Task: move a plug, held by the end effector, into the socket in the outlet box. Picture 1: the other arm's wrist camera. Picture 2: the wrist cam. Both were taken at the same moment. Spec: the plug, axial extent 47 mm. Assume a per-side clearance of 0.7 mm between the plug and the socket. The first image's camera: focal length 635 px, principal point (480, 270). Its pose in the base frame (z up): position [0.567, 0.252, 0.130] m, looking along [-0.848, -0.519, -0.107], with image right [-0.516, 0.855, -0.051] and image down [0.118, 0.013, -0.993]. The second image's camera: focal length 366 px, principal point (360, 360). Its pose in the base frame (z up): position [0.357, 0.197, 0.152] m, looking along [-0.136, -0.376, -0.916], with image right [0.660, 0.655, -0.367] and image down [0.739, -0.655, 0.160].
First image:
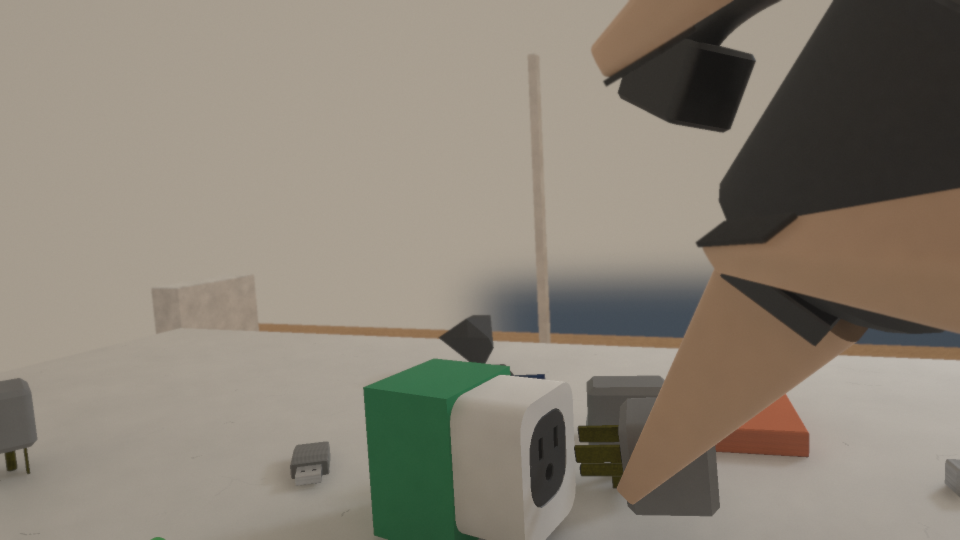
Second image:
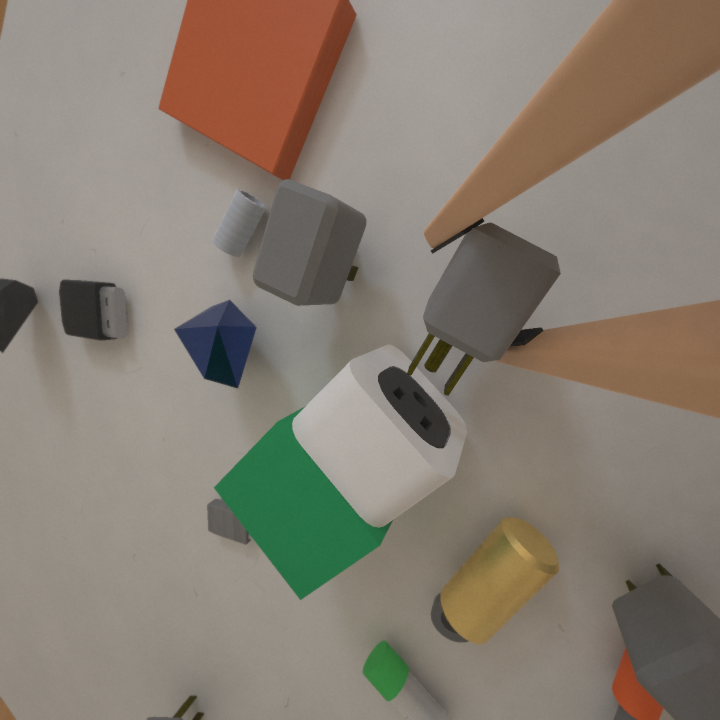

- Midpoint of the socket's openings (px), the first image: (549, 456)
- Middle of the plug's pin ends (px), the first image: (578, 456)
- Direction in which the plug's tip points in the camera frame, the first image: [-0.96, 0.09, 0.28]
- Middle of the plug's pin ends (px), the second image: (428, 375)
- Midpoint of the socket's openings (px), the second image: (416, 403)
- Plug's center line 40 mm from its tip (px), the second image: (499, 262)
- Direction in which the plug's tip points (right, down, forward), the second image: [-0.43, 0.82, 0.39]
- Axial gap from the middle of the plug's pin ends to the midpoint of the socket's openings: 9.8 mm
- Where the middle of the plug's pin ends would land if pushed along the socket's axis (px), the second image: (407, 394)
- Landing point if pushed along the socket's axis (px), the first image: (553, 451)
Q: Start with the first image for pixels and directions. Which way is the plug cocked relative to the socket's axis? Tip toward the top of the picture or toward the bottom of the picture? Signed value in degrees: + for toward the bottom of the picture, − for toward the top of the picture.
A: 10
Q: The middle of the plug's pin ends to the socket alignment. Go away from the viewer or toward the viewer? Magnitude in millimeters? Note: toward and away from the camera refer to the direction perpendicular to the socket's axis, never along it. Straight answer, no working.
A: Toward, 3.8 mm
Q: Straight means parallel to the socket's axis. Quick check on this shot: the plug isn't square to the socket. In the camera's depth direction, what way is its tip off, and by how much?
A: Toward the camera, 13°
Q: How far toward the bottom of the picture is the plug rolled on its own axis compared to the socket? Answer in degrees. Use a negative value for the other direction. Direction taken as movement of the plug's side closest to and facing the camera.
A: 12
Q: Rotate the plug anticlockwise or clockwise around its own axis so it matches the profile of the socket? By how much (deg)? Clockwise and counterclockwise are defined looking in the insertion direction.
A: Clockwise, 12°
